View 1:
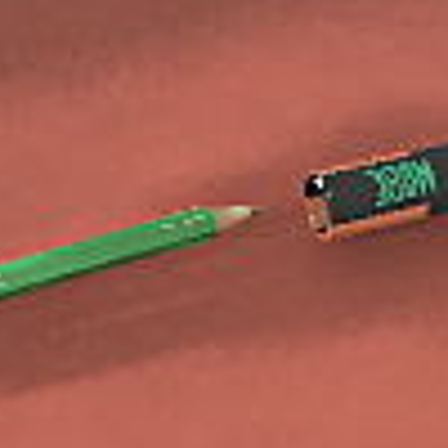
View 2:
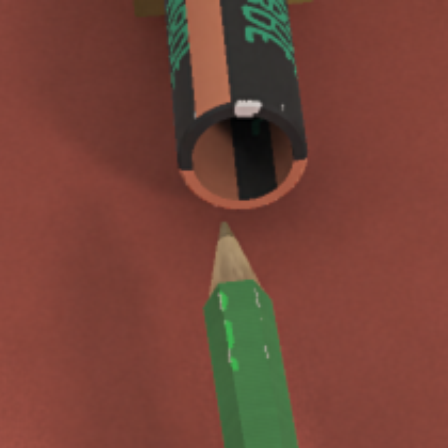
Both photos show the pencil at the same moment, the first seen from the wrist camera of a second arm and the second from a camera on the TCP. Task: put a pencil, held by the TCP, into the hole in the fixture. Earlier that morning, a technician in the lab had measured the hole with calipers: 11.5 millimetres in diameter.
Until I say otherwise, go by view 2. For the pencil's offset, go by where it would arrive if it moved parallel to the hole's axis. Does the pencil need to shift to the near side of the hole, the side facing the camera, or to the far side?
far
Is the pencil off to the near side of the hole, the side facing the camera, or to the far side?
near
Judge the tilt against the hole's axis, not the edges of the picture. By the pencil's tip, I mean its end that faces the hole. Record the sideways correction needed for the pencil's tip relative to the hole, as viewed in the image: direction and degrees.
Right, 2.7°
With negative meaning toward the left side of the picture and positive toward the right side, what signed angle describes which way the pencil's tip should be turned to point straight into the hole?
+2.7°
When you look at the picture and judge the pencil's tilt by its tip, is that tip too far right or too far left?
The tip is too far left.
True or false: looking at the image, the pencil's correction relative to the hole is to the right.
True
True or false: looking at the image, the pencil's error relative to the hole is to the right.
False
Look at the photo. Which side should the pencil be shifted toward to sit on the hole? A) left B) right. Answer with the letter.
B
